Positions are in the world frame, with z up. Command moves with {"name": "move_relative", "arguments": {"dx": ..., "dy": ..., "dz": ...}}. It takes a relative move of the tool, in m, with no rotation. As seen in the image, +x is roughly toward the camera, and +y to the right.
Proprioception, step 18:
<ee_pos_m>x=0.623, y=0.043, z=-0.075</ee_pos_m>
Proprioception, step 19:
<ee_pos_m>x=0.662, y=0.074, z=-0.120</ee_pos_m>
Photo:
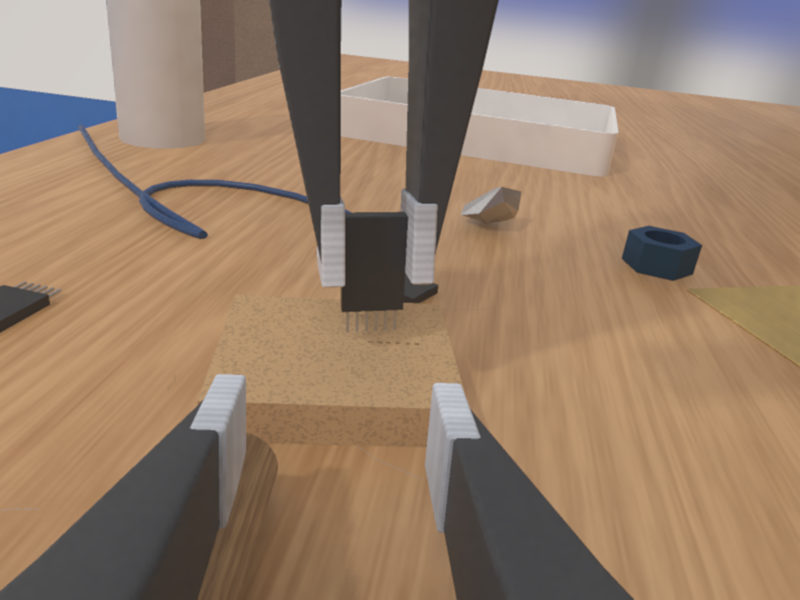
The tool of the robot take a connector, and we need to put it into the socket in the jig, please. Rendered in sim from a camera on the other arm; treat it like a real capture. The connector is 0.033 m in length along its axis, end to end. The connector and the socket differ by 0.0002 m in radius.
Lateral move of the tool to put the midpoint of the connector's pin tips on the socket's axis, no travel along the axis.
{"name": "move_relative", "arguments": {"dx": 0.001, "dy": 0.006, "dz": 0.000}}
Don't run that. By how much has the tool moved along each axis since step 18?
x=0.039, y=0.031, z=-0.045
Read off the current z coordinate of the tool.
-0.120 m
